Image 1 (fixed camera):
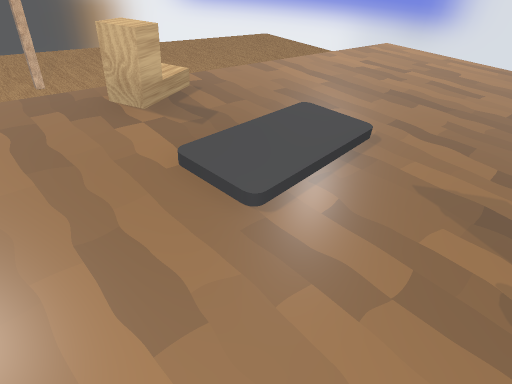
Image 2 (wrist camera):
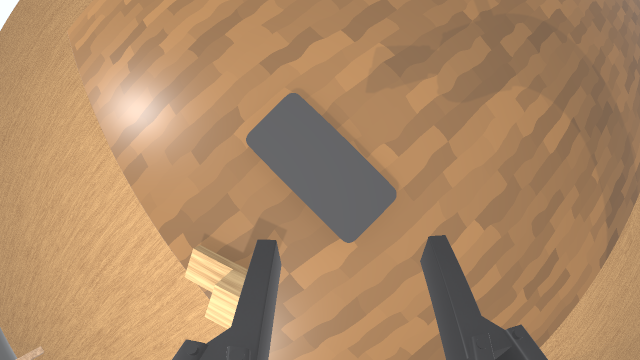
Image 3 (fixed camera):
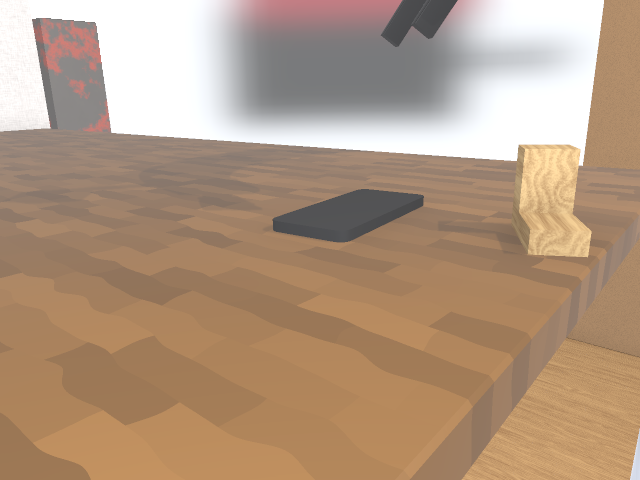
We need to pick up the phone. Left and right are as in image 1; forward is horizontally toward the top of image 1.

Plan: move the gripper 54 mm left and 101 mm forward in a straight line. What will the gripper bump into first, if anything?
Nothing
